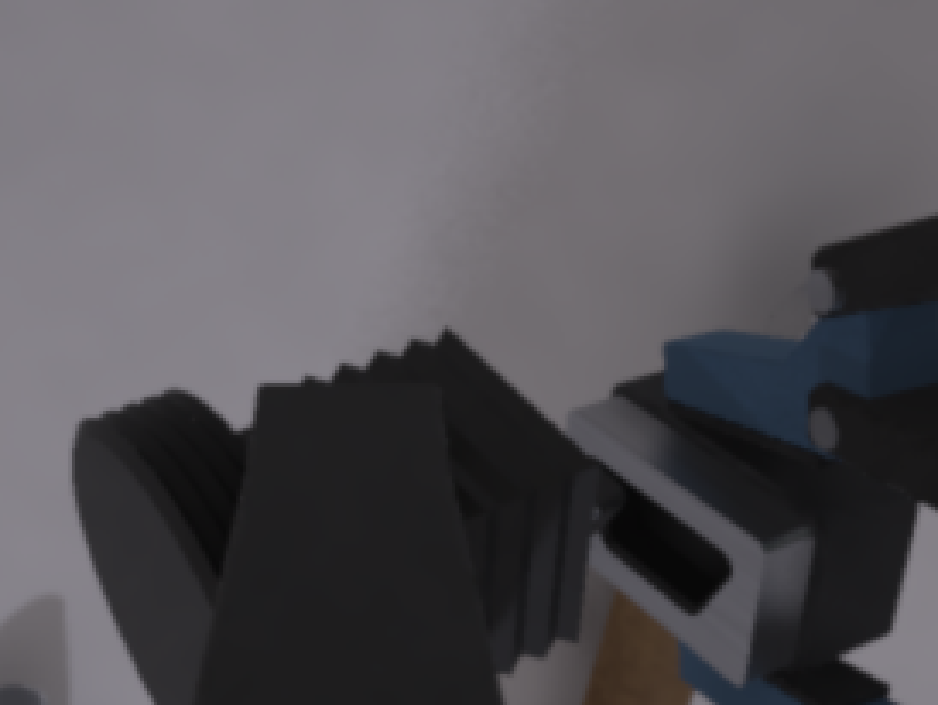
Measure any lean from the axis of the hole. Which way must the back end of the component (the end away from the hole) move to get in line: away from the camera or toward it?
Toward it
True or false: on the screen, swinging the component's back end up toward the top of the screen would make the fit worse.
False
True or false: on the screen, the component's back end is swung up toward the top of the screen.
False
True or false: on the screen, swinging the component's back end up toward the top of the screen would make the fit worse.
False
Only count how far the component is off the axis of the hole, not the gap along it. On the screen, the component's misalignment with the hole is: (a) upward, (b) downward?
(a) upward
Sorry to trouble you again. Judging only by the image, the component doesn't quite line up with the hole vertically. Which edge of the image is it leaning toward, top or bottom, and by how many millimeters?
Top, 12.7 mm
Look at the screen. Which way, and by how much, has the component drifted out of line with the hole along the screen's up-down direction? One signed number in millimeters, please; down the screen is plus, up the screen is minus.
-12.7 mm
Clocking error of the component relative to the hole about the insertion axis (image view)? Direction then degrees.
CW 7 deg
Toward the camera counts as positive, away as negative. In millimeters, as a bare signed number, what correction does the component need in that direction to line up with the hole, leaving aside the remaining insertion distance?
-5.6
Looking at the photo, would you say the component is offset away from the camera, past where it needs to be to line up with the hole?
No
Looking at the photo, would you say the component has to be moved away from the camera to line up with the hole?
Yes
